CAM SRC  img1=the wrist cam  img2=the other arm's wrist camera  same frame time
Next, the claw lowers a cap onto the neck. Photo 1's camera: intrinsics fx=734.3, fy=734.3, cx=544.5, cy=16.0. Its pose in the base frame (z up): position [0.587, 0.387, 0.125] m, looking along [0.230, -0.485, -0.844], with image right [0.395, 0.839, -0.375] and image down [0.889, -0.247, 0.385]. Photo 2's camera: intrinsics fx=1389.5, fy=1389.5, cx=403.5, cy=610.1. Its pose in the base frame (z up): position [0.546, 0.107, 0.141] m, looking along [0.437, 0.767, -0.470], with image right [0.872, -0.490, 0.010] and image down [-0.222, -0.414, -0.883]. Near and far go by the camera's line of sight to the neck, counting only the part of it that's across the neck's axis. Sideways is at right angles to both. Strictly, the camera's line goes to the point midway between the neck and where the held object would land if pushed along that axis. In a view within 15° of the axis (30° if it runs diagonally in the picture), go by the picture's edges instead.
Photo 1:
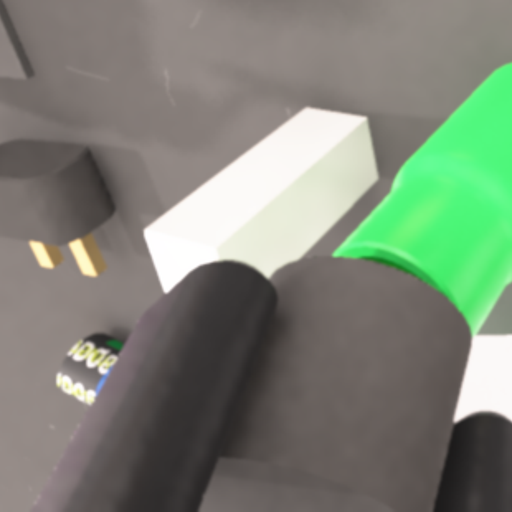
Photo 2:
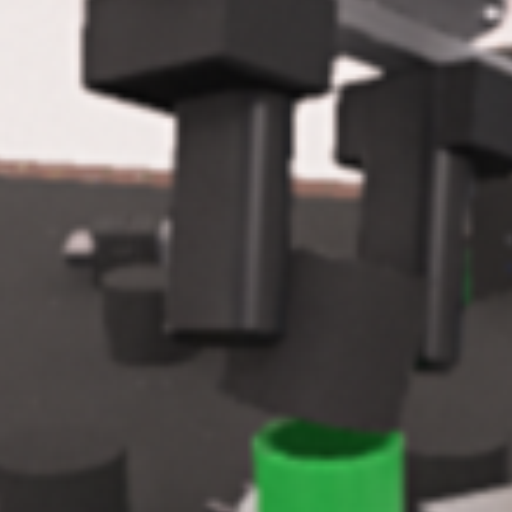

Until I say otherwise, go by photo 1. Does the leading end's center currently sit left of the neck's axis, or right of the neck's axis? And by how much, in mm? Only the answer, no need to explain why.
2 mm left
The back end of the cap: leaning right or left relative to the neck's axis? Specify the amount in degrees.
18° right
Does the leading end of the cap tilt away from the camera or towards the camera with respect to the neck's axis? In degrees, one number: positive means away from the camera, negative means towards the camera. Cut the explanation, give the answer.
-5
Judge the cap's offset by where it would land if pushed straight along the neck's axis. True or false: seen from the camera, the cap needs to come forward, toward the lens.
False
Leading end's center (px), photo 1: [369, 318]
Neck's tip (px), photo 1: [392, 311]
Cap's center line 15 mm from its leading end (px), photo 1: [329, 427]
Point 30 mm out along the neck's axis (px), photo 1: [251, 496]
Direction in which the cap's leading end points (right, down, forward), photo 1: [0.16, -0.61, 0.78]
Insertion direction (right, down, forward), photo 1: [0.37, -0.38, 0.84]
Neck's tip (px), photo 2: [328, 436]
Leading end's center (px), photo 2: [308, 409]
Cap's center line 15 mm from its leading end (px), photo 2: [328, 319]
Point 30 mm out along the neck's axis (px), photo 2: [325, 256]
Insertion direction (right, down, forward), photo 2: [-0.01, 0.88, 0.47]
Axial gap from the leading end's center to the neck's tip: 5 mm
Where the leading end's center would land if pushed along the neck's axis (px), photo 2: [309, 437]
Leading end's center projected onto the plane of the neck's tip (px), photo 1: [388, 294]
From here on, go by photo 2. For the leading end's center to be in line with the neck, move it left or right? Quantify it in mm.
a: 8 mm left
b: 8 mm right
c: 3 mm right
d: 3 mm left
c
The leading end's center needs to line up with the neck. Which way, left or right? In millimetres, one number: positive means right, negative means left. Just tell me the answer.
3
